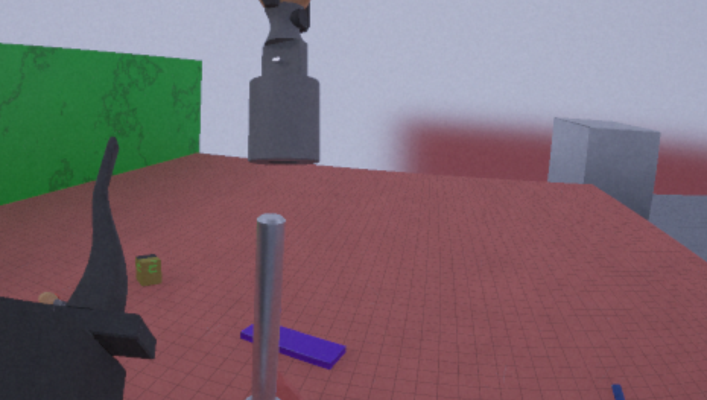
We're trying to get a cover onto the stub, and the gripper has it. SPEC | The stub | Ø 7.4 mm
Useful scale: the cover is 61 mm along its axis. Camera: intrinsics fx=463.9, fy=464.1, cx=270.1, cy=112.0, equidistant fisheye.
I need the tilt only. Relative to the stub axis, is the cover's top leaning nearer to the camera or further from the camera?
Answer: further

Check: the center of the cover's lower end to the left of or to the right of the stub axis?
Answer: right

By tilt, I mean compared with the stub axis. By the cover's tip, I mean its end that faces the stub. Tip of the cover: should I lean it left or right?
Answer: Left.

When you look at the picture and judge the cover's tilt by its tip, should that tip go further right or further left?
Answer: The tip should go further left.
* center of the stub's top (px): (271, 216)
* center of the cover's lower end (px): (284, 162)
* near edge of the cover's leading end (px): (284, 158)
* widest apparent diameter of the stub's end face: 21 px
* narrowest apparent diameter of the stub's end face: 6 px
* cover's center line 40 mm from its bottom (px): (284, 12)
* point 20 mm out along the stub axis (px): (274, 138)
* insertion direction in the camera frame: [-0.04, 1.00, 0.07]
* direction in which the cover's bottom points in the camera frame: [-0.01, 0.98, -0.19]
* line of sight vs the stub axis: 73°
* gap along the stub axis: 14 mm
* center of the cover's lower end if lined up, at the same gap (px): (273, 161)
